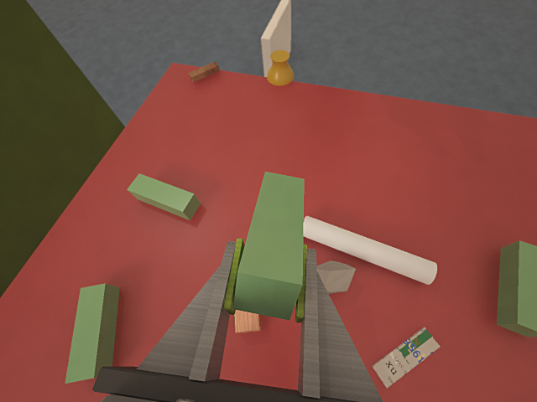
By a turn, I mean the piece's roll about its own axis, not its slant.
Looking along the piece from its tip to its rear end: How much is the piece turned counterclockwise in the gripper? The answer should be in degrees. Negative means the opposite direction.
7.8
